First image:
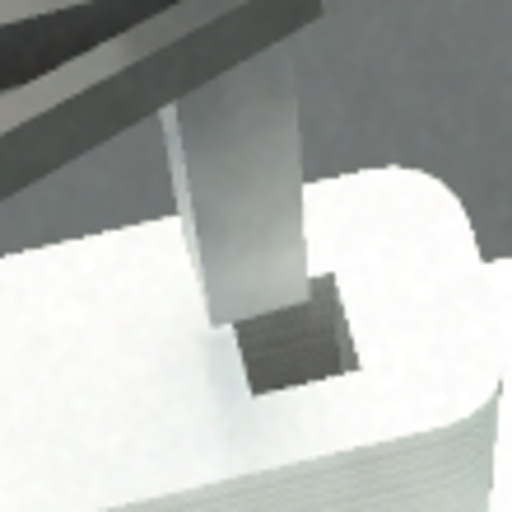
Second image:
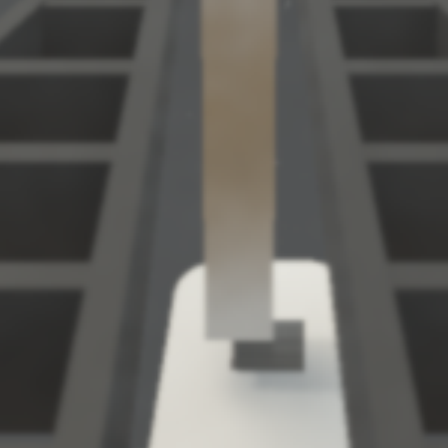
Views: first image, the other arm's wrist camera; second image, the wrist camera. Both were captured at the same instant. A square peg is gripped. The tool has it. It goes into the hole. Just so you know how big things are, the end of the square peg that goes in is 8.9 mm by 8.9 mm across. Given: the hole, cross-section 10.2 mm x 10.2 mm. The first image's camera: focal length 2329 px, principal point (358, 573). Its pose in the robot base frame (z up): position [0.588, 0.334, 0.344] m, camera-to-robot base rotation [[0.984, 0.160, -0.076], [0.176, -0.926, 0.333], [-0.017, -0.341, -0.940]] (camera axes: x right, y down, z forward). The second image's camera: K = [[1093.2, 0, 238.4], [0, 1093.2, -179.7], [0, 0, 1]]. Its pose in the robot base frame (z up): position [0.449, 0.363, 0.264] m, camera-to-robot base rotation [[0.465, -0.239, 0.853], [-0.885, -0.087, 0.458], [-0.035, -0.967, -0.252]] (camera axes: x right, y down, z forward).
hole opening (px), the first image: (293, 333)
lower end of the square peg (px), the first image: (246, 269)
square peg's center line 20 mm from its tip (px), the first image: (232, 159)
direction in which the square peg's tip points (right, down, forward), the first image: [0.01, 0.31, 0.95]
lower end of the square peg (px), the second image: (238, 316)
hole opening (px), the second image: (268, 344)
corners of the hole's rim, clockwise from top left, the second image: (233, 318), (304, 319), (304, 371), (229, 371)
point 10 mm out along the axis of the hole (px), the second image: (266, 282)
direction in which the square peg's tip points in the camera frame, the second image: [0.00, 0.97, 0.25]
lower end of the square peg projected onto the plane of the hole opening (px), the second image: (240, 360)
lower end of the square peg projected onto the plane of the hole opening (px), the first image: (251, 305)

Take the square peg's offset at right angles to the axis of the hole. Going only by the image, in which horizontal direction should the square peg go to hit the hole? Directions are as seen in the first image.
Rightward

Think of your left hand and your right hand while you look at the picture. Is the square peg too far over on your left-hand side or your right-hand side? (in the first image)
It's too far over on the left-hand side.

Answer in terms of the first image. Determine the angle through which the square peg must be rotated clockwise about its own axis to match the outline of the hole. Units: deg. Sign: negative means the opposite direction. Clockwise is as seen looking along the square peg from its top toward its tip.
3

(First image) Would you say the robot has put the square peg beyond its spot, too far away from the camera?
Yes

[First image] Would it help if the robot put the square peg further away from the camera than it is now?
No

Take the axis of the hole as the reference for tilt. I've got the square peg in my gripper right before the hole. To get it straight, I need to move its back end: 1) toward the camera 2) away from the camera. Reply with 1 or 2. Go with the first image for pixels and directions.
2

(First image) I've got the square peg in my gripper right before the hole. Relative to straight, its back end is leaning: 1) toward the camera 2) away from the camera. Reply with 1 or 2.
1

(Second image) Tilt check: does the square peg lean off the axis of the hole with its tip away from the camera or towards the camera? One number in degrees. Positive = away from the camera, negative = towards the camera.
0
